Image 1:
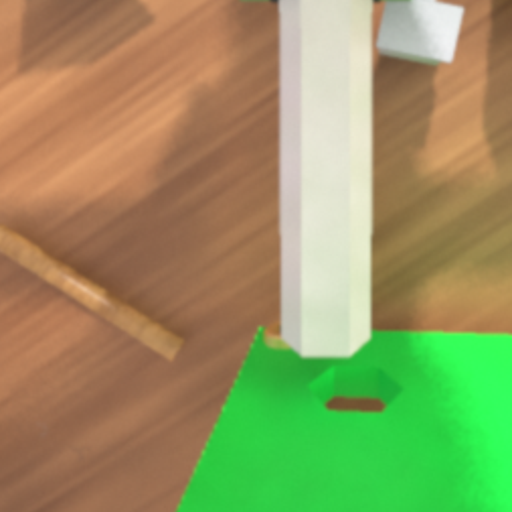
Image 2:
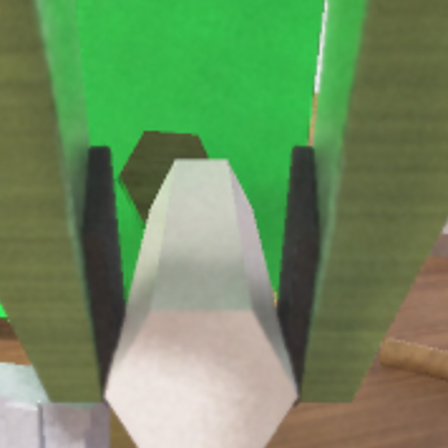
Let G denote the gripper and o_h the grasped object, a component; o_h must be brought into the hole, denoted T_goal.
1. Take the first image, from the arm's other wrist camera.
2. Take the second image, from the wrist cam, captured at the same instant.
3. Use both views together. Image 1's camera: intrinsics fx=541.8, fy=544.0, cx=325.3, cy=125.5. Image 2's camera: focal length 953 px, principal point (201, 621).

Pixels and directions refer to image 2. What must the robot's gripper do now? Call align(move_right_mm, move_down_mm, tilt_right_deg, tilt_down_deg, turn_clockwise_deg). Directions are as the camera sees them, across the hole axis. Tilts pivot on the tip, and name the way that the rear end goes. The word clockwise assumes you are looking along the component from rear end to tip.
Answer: align(-4.5, -2.2, 0, 0, 4)

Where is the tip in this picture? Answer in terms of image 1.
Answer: (325, 337)

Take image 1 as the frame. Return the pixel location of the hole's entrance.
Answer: (355, 387)

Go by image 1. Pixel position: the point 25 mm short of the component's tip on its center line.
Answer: (325, 176)

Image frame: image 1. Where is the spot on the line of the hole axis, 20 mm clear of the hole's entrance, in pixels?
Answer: (355, 256)

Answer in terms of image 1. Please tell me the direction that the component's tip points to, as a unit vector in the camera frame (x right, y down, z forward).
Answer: [0.00, 1.00, 0.05]

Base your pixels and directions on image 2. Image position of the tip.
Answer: (201, 208)

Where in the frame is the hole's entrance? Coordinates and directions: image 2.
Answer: (169, 183)

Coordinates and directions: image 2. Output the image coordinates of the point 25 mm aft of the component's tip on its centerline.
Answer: (201, 249)

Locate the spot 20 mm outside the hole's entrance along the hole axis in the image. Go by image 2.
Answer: (164, 209)

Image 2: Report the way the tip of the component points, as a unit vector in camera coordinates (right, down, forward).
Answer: [0.00, -0.55, 0.84]

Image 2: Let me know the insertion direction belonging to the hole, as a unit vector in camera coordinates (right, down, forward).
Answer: [0.00, -0.55, 0.84]

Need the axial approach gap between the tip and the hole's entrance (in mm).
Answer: 6.7

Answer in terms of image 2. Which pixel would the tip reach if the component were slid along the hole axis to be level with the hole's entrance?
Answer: (201, 200)

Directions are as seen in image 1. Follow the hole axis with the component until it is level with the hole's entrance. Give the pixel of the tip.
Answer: (325, 379)
